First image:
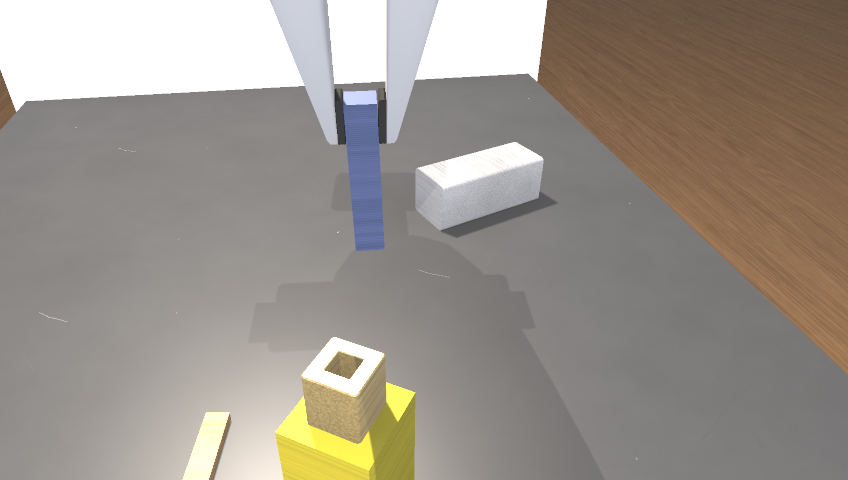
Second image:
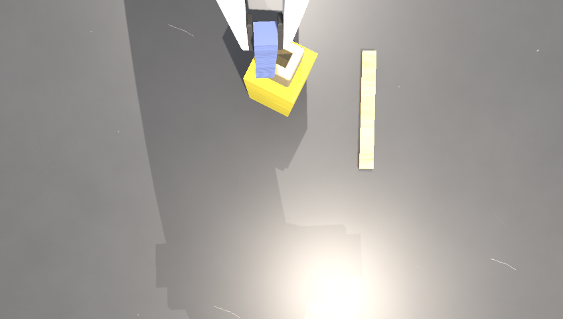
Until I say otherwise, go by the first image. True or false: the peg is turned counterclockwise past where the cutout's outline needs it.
True
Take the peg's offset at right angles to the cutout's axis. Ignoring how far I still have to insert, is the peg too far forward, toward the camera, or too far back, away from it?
It's too far back.
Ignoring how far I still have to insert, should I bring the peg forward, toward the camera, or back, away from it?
I should bring it forward.
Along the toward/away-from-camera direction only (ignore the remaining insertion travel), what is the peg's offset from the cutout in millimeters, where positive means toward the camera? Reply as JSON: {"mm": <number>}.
{"mm": -13.3}
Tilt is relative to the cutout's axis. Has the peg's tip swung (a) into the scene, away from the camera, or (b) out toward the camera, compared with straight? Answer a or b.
a
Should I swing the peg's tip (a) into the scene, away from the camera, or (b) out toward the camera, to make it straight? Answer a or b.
b
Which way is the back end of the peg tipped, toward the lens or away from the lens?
Toward the lens
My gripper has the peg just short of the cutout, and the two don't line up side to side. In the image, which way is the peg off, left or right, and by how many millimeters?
Right, 9.5 mm
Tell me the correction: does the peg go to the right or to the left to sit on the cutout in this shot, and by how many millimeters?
To the left, 9.5 millimeters
